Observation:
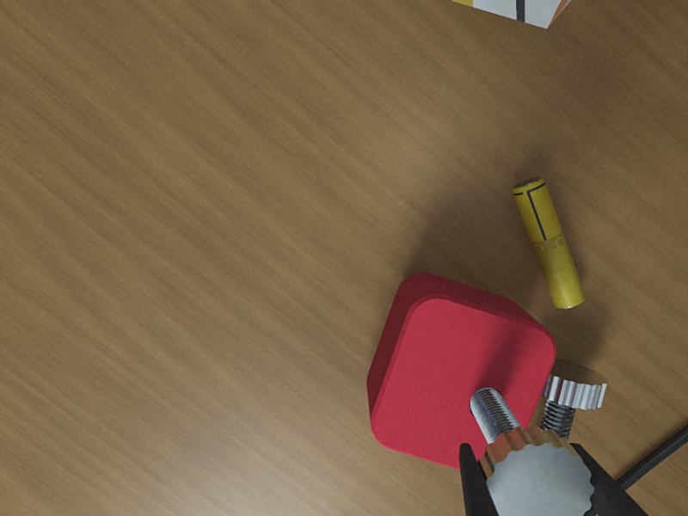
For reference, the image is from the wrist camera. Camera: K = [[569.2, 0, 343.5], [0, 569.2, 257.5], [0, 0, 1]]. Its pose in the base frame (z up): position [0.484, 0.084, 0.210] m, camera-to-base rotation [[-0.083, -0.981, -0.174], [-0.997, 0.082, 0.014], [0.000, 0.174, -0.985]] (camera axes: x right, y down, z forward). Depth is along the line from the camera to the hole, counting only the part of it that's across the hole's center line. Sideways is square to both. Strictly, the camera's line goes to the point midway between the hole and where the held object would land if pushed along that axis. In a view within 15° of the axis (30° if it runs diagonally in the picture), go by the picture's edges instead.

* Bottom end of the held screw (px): (485, 402)
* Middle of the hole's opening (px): (487, 404)
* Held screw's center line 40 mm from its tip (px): (528, 475)
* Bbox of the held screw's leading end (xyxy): [470, 387, 501, 417]
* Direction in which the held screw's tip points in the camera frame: [0.00, -0.17, 0.98]
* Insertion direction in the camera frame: [0.00, -0.17, 0.98]
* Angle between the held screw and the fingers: 6°

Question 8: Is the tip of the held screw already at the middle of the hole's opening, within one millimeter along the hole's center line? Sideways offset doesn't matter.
Yes
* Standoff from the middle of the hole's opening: 0.1 mm
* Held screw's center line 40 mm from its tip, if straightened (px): (528, 475)
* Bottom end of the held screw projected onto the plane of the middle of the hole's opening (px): (485, 401)

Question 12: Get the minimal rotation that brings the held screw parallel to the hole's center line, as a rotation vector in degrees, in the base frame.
[0, 0, 0]

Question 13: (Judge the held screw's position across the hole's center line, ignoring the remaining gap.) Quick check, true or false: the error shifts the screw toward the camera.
True

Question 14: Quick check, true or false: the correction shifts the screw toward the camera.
False

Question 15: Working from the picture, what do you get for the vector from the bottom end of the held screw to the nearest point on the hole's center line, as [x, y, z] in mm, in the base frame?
[-1.0, -0.4, 0.0]

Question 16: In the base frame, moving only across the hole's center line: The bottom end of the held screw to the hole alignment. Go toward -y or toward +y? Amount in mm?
-y, 0.4 mm
